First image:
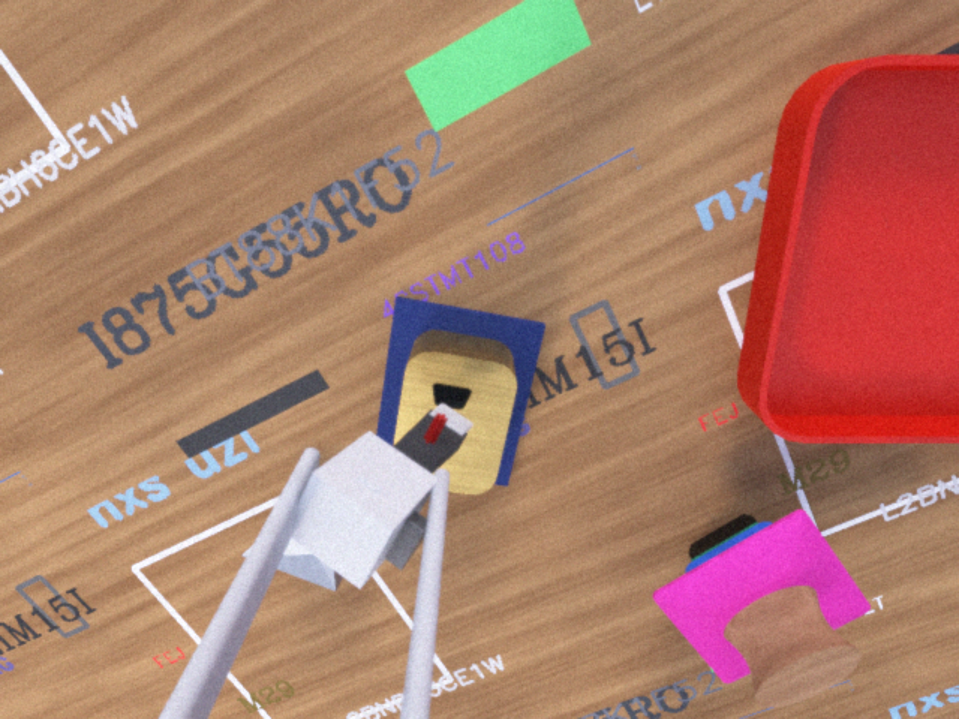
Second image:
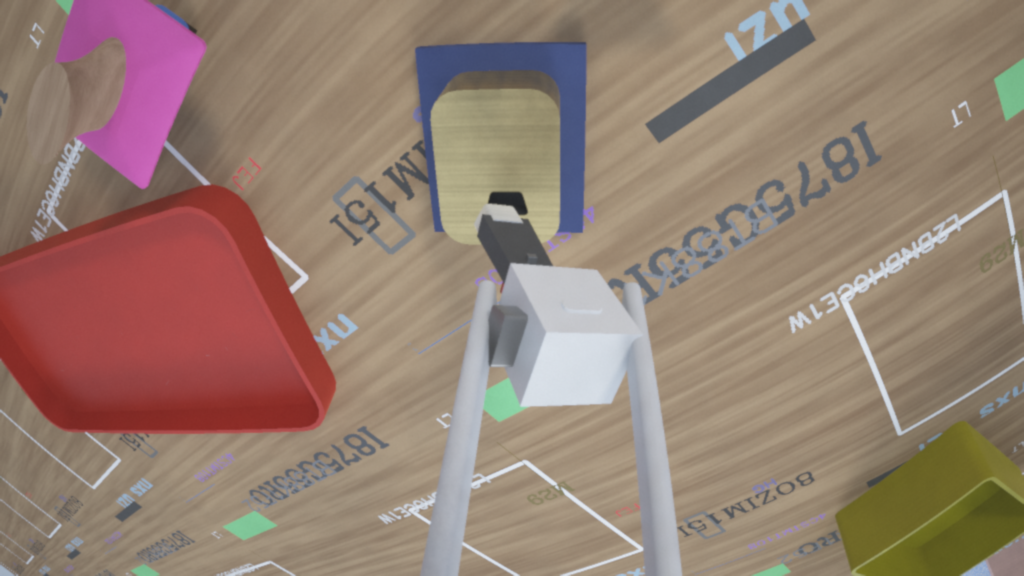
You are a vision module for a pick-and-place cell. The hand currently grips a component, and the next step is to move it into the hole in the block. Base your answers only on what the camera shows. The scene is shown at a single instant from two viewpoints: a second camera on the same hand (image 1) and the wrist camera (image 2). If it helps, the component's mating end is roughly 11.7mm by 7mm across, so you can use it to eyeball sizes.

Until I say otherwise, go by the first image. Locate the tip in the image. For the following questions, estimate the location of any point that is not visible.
[453, 421]

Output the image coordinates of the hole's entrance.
[450, 396]

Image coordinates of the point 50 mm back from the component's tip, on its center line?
[368, 501]

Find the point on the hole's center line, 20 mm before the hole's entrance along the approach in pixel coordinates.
[447, 426]

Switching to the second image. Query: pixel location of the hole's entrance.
[506, 203]

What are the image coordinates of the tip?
[496, 216]

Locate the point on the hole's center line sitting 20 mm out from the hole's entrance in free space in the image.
[500, 237]

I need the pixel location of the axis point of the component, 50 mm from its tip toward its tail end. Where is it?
[558, 328]

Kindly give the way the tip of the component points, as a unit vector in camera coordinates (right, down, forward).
[-0.27, -0.56, 0.79]

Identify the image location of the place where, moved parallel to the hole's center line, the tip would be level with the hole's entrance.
[500, 196]

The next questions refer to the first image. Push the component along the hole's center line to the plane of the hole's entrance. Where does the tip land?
[454, 404]

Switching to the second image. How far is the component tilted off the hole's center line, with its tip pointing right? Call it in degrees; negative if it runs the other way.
-19.8

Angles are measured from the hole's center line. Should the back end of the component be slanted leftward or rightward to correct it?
It should be slanted leftward.

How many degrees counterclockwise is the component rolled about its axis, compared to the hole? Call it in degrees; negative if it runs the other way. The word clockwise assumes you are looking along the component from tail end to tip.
-16.8

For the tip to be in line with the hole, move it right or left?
Right

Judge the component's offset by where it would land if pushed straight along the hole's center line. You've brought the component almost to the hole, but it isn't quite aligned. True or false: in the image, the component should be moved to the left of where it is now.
False

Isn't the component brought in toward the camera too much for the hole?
Yes

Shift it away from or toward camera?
Away
